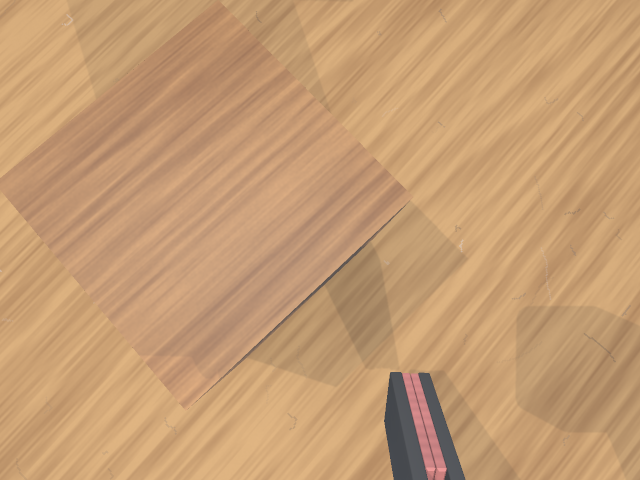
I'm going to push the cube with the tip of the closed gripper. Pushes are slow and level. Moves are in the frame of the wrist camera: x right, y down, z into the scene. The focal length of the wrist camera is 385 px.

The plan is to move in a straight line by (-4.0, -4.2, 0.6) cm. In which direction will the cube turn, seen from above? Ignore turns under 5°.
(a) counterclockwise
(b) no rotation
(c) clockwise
b
